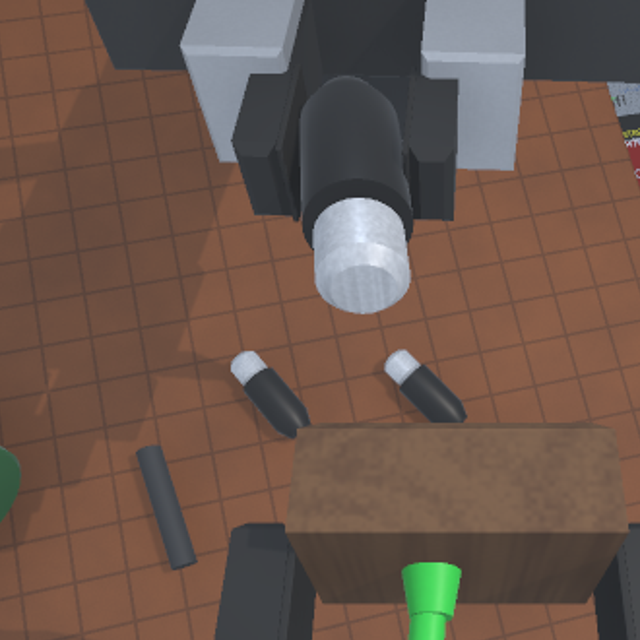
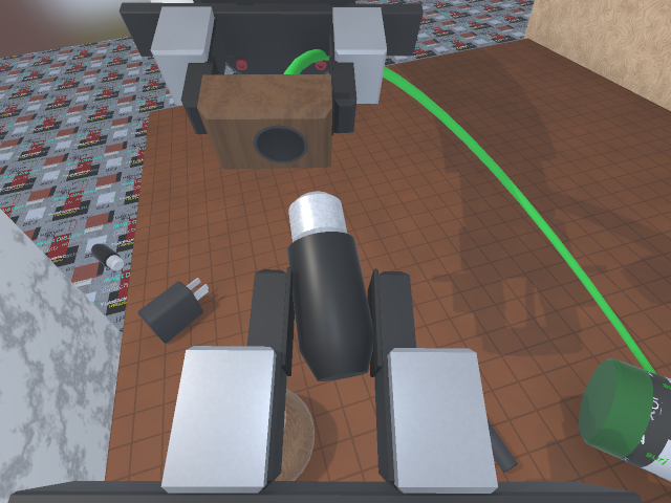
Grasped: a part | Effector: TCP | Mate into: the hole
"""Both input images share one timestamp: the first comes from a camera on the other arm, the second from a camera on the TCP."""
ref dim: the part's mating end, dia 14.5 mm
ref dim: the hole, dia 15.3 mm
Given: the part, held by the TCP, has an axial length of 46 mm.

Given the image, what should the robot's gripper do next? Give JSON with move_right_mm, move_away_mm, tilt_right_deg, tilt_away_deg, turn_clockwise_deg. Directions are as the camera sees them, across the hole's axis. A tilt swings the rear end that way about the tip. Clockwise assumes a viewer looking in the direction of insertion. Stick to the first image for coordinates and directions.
{"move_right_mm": 11.0, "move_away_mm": 5.9, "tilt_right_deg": 7, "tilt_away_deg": -3, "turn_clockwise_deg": 0}
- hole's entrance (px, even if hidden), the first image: x=432, y=464
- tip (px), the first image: x=364, y=290
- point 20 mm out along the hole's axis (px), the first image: x=433, y=351
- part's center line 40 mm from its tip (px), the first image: x=349, y=128
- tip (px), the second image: x=314, y=201
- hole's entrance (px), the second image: x=280, y=145
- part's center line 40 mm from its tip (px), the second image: x=338, y=348
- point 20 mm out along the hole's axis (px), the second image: x=279, y=197
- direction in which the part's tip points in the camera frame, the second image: [-0.16, -0.90, 0.39]
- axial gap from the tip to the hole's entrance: 26.2 mm
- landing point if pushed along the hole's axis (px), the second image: x=313, y=129
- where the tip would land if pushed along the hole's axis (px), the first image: x=353, y=440

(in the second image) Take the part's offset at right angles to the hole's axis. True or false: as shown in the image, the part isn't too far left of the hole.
True

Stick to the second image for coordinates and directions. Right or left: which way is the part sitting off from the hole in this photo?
right
